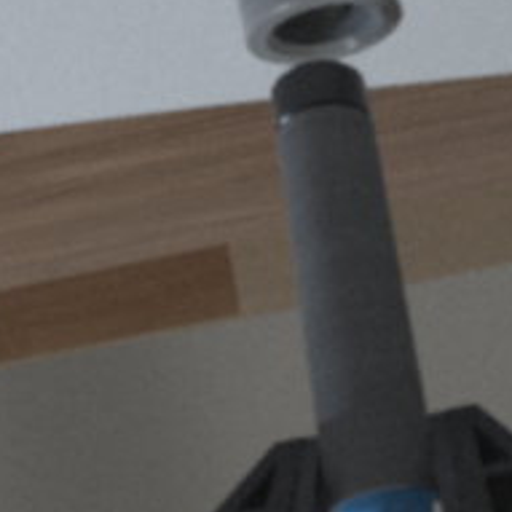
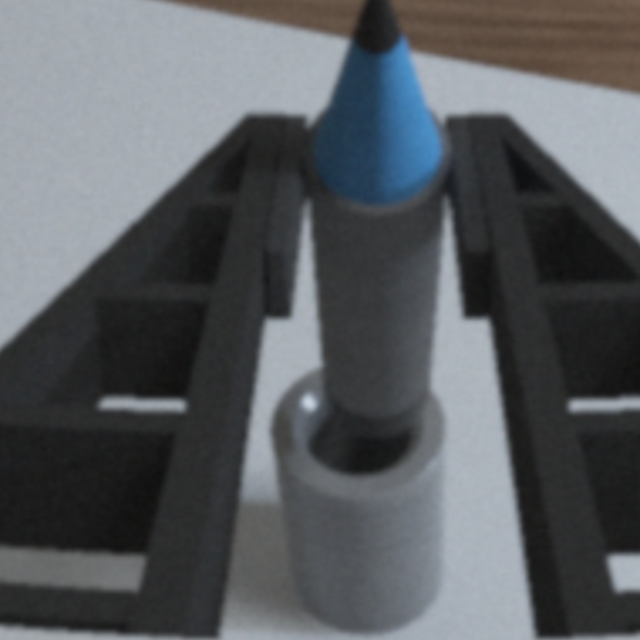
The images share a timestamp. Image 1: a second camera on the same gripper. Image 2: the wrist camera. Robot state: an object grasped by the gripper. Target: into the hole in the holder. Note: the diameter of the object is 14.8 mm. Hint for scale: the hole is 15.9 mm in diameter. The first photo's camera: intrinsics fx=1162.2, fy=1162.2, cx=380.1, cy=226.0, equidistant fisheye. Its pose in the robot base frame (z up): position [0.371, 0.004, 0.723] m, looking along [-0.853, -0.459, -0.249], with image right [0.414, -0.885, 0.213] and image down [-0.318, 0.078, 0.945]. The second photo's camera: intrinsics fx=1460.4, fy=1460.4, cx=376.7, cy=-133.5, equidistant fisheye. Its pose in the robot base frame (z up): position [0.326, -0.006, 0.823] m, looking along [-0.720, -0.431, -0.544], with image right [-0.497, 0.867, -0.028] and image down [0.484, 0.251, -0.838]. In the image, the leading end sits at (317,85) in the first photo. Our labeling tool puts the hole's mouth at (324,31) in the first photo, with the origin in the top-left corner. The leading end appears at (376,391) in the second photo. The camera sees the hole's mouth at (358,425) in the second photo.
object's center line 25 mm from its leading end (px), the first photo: (339,223)
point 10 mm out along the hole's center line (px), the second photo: (355,385)
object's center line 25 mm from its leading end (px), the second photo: (376,320)
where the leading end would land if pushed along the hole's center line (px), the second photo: (378,426)
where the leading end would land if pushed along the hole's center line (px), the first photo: (306,35)
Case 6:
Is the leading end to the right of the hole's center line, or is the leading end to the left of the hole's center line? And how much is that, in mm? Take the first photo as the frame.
2.9 mm left
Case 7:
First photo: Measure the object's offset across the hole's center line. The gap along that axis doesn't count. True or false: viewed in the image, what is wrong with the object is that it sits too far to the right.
False
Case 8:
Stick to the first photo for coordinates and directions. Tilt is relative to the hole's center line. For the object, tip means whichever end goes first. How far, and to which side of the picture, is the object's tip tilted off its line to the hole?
2° to the right
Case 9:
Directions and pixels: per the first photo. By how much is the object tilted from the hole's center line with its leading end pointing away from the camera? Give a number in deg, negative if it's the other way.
+15
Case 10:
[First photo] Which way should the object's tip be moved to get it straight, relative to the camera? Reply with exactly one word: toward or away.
toward
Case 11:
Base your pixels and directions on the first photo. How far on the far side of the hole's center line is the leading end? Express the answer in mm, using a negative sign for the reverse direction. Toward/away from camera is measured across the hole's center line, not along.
-0.1
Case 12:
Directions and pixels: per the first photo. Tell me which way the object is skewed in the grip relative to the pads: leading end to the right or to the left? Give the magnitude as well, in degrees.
0°
